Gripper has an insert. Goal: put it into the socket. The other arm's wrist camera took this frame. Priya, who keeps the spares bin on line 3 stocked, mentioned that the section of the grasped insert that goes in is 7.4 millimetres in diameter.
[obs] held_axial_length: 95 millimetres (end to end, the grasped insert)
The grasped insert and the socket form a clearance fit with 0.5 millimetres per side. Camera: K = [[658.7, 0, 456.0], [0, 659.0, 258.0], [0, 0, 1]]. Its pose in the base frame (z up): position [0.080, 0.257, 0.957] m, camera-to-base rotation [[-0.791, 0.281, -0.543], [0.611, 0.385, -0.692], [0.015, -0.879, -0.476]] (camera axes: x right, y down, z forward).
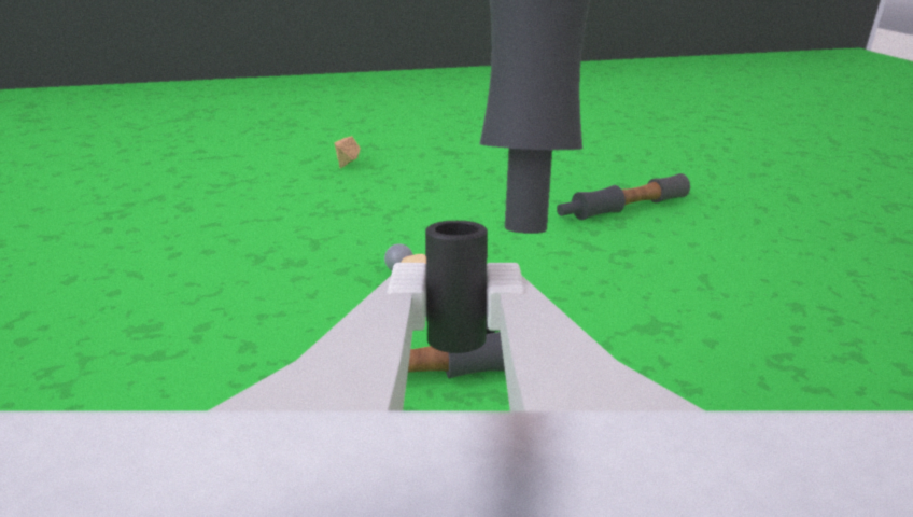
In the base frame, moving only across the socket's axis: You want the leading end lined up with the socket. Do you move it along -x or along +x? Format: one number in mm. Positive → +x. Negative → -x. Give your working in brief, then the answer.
Move right ≈ -12.7 mm, along [-0.76, 0.65, 0.02]
Move farther from the camera ≈ 12.6 mm, along [-0.65, -0.75, -0.14]
x: -12.7 × -0.76 + 12.6 × -0.65 = 1.5 mm
Answer: +1.5
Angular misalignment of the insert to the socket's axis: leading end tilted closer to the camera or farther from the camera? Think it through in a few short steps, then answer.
If it were straight, the insert would be seen about 73° from end-on
It's seen about 80° from end-on
Its tail end leans 80 - 73 = 7° farther from the camera, so its leading end points closer to the camera
Answer: Closer
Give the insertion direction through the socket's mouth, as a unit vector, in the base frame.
[0.08, 0.12, -0.99]
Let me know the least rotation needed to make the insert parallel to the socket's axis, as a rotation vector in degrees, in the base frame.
[-4, 6, 0]
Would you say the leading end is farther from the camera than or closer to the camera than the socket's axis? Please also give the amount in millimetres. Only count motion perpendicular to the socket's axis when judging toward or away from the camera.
Closer, 12.6 mm
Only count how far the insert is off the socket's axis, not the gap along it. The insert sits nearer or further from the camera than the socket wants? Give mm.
Nearer, 12.6 mm.
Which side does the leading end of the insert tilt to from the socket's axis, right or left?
Left
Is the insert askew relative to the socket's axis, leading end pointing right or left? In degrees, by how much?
Left, 2°
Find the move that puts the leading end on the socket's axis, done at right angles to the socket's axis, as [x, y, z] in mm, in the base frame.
[1.5, -17.7, -2.1]
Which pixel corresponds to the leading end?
[525, 229]
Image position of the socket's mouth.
[456, 228]
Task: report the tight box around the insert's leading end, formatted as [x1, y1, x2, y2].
[504, 226, 547, 233]
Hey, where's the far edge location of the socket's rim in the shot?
[457, 222]
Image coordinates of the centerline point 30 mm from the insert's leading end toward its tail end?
[536, 49]
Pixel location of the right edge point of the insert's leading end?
[547, 230]
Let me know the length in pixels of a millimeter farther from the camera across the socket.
1.6
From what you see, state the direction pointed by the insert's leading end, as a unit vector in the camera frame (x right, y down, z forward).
[-0.04, 0.97, 0.23]
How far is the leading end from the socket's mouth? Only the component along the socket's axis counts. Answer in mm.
3.9 mm
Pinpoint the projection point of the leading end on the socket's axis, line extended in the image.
[456, 209]
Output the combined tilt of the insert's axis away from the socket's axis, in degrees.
7°
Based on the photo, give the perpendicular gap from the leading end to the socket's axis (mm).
17.9 mm
